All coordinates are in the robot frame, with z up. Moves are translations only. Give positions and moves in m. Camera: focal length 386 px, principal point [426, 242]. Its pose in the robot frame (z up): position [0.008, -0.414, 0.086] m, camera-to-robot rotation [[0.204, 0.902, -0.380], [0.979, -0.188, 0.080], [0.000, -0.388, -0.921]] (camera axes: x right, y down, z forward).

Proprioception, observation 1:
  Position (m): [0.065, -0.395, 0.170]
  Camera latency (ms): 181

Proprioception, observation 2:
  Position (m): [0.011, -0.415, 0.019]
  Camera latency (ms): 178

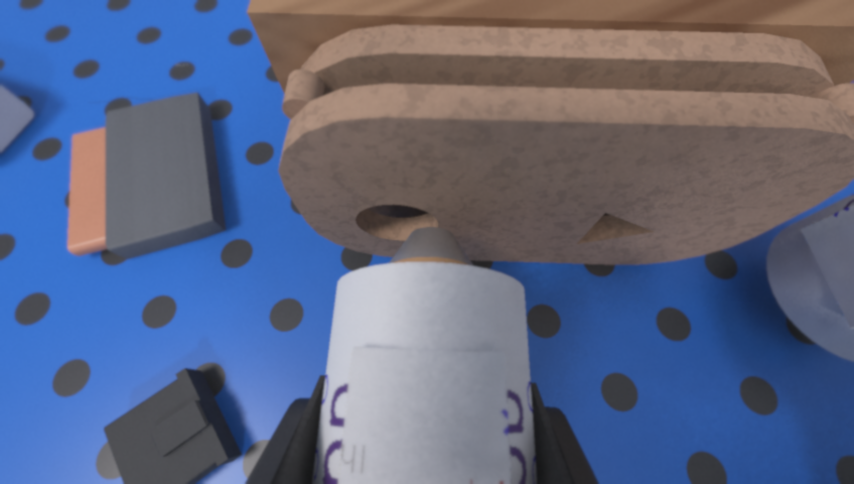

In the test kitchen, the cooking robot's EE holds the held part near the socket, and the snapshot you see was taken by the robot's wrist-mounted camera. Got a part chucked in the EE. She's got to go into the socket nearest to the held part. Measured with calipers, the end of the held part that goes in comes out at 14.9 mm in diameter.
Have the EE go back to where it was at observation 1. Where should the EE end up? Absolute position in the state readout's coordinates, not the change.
[0.065, -0.395, 0.170]
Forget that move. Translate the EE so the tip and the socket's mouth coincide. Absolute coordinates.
[0.006, -0.421, 0.015]
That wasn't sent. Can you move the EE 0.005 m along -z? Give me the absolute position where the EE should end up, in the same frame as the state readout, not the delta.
[0.011, -0.415, 0.014]
